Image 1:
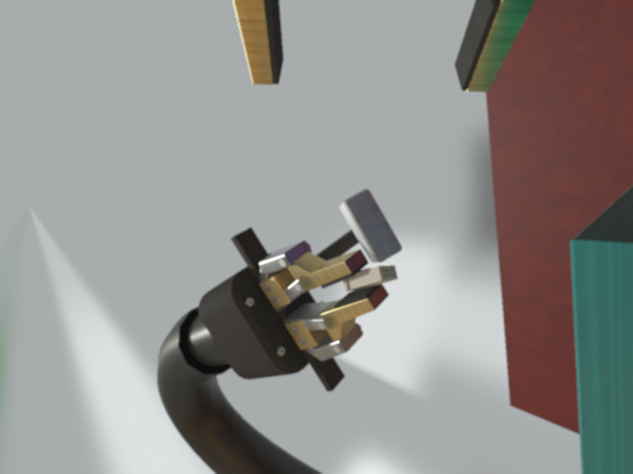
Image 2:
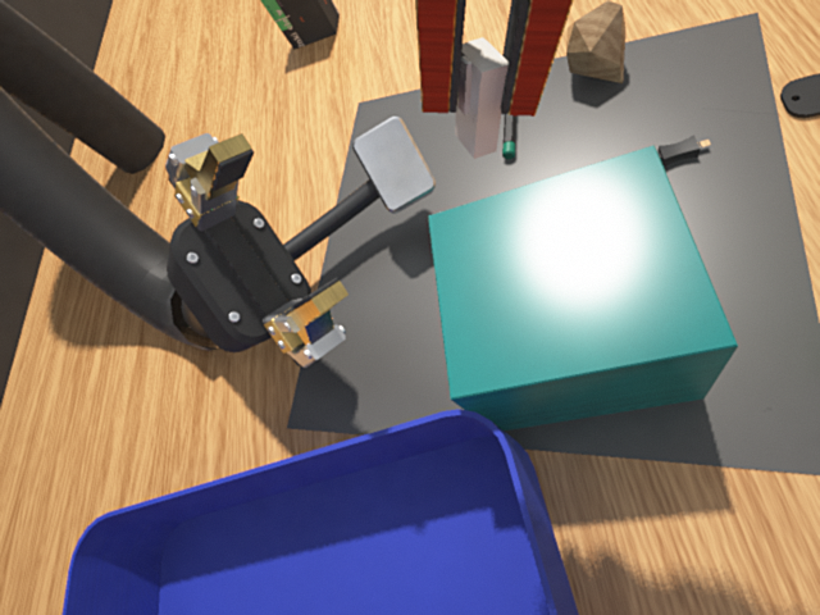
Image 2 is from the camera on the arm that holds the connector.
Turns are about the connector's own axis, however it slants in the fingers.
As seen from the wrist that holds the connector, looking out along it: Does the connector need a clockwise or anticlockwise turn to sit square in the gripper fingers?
Clockwise

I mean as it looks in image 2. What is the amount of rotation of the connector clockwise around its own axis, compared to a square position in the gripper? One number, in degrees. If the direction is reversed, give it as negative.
-26.4

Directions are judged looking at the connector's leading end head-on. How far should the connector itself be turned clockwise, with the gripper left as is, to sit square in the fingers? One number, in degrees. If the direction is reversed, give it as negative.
-26.4

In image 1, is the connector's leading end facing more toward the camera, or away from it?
Toward
